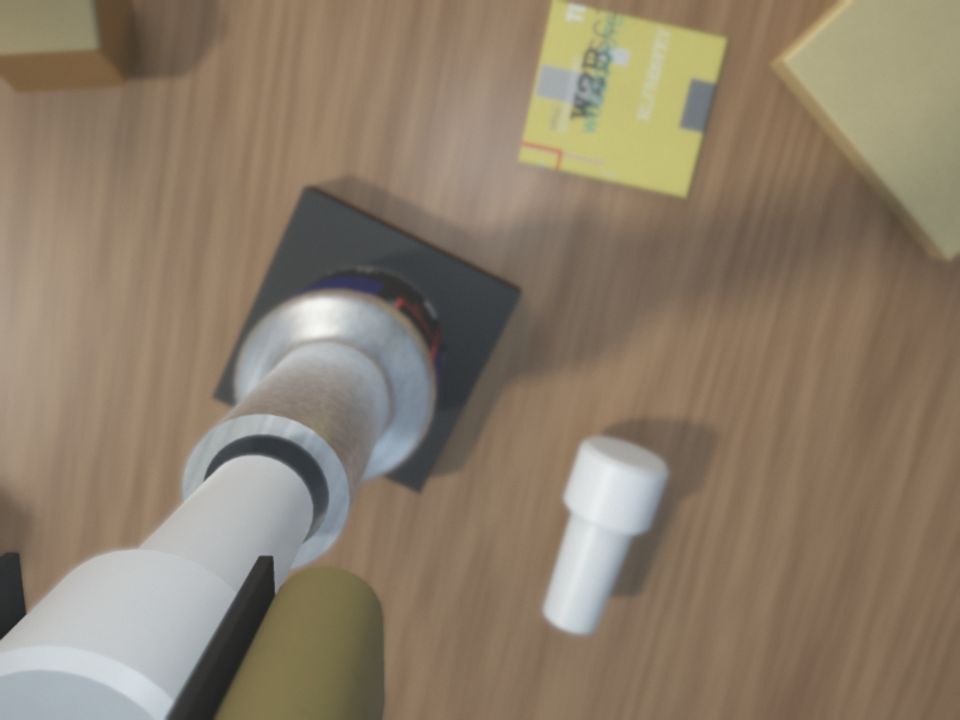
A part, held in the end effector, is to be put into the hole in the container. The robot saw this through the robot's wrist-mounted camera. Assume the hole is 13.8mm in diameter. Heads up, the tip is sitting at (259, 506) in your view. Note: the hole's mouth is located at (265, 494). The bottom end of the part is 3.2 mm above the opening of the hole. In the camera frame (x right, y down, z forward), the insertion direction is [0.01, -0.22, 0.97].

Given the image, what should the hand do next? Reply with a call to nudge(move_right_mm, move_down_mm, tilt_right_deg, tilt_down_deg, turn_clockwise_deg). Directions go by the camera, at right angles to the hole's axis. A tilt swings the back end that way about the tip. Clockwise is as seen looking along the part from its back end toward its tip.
nudge(-0.1, 0.0, 4, -4, 0)
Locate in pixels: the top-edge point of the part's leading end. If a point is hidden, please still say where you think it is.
(254, 455)
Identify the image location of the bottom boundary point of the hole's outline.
(269, 553)
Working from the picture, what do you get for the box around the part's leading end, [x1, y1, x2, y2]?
[205, 455, 313, 554]
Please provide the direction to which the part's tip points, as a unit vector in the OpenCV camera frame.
[0.08, -0.30, 0.95]
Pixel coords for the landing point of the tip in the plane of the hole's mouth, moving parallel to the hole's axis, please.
(266, 494)
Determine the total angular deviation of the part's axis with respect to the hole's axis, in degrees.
6
